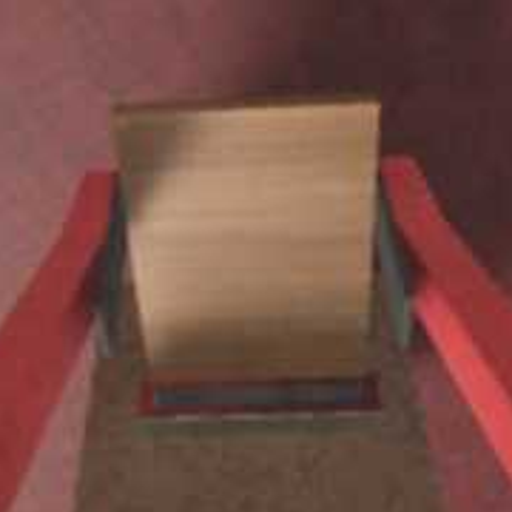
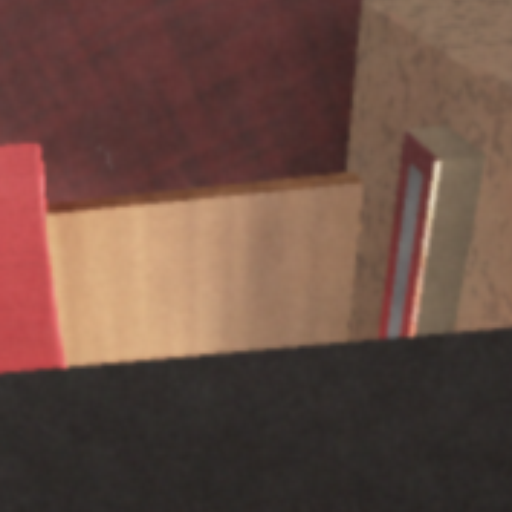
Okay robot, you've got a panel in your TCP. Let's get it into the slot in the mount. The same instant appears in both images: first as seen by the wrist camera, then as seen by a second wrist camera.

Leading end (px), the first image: [257, 373]
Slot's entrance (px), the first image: [258, 394]
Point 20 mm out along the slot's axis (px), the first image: [255, 338]
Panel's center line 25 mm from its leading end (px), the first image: [253, 298]
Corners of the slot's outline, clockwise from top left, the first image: [154, 390], [362, 384], [365, 399], [153, 405]
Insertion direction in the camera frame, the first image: [0.07, 0.85, 0.53]
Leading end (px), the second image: [345, 320]
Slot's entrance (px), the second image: [396, 315]
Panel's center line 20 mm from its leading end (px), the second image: [219, 331]
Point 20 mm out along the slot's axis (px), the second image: [269, 326]
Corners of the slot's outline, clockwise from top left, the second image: [410, 163], [422, 175], [384, 444], [375, 427]
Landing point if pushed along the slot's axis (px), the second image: [396, 316]
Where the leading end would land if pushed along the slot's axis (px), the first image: [258, 395]
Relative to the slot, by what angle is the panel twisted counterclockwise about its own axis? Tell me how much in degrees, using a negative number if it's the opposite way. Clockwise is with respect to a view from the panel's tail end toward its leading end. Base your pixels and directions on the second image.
0
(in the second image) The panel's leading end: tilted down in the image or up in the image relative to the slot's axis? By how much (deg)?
0 degrees
